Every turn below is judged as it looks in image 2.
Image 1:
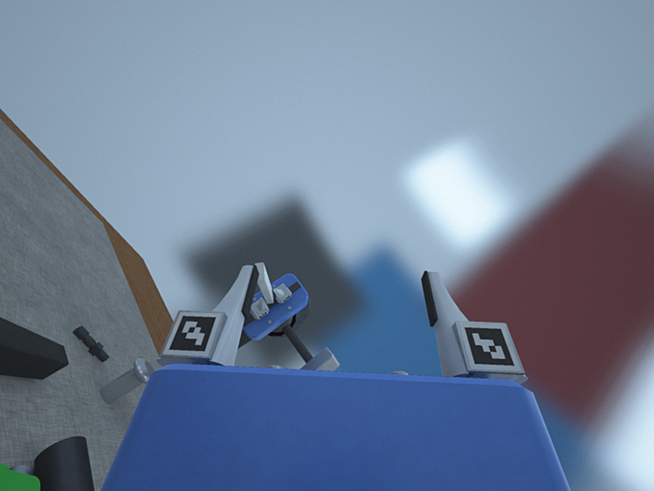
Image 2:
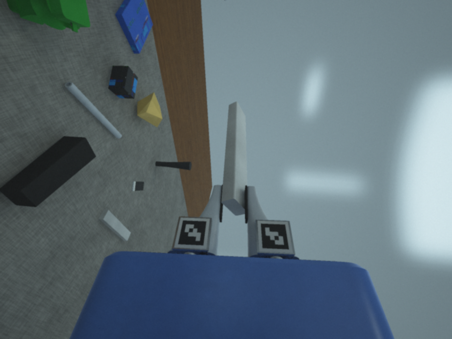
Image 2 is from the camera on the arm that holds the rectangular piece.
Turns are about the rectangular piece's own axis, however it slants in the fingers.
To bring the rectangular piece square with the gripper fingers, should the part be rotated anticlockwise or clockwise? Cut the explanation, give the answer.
clockwise
